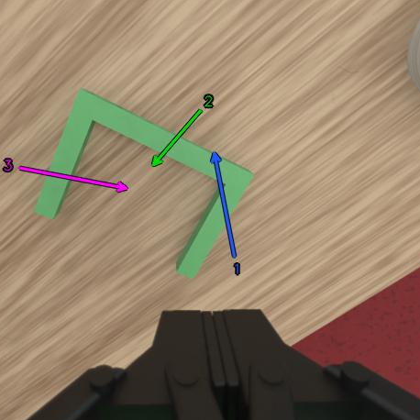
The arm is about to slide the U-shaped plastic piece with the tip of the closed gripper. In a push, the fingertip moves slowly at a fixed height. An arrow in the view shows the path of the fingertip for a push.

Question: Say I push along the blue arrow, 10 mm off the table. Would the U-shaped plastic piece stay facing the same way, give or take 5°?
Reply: No
